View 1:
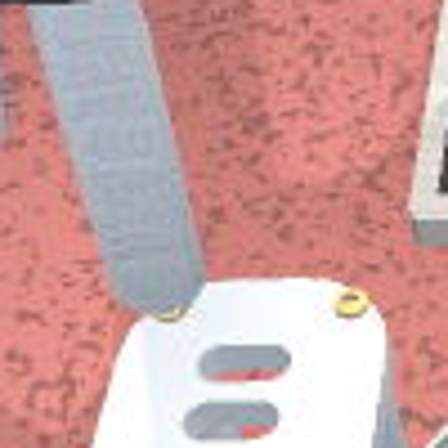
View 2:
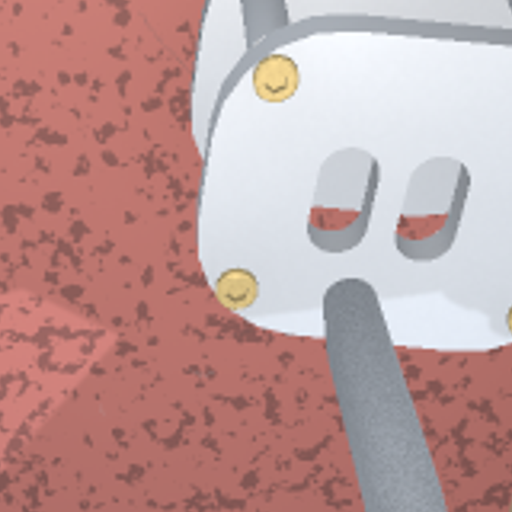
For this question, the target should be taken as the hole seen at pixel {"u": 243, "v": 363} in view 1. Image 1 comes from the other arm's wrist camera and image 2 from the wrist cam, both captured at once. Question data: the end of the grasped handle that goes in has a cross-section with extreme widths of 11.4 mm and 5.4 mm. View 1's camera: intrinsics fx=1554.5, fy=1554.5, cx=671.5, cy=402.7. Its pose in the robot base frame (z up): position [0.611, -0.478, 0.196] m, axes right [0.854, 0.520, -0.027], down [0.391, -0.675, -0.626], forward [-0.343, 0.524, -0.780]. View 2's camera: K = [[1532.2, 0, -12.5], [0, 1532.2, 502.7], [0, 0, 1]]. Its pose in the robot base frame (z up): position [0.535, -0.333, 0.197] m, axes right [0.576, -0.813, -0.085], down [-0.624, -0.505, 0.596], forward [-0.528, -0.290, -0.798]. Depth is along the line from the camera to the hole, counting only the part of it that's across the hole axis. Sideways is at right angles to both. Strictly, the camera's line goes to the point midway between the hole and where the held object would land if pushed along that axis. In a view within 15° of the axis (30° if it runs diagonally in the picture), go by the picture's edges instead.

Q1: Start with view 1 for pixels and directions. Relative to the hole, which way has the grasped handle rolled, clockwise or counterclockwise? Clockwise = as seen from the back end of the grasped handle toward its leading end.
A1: counterclockwise

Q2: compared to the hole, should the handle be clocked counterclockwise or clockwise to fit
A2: clockwise

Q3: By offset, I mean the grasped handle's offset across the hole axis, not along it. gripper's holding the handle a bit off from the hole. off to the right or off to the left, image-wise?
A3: to the left

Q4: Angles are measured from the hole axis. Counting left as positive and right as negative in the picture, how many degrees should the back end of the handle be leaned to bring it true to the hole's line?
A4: 5°

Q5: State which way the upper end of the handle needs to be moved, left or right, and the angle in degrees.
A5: Left, 5 degrees
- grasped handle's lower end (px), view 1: (165, 304)
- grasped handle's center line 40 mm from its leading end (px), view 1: (96, 50)
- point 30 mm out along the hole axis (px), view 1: (182, 198)
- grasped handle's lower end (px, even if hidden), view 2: (347, 313)
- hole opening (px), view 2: (343, 201)
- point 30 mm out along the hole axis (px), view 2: (374, 342)
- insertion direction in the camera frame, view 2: [0.09, -0.60, 0.80]
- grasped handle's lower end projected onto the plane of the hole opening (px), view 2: (335, 257)
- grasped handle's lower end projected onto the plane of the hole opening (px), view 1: (191, 367)
